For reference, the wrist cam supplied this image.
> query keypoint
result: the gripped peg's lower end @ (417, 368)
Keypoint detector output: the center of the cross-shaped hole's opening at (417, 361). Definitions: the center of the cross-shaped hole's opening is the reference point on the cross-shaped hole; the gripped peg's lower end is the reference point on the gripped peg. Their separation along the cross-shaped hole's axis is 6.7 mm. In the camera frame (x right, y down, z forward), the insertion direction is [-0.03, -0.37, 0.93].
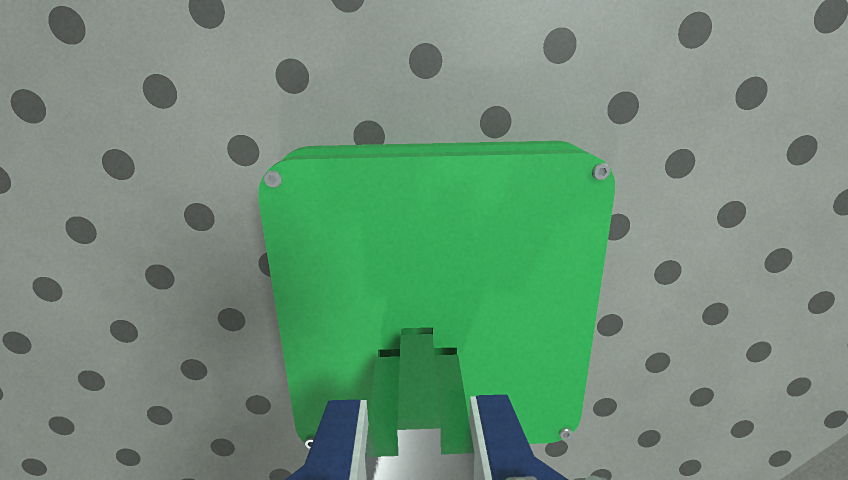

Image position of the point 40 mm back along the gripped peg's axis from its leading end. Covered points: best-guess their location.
(420, 469)
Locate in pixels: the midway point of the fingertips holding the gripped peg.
(419, 431)
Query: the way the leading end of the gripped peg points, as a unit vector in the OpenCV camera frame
[-0.03, -0.37, 0.93]
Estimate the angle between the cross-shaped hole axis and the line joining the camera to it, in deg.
37 degrees
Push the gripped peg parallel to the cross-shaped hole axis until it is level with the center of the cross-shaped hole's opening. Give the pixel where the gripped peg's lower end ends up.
(417, 356)
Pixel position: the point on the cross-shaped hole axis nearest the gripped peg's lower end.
(418, 373)
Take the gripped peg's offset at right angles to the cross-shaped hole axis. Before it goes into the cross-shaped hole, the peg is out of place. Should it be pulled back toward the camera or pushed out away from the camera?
Pushed out
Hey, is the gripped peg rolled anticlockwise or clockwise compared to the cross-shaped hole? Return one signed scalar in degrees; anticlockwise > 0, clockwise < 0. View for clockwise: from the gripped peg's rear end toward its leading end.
0
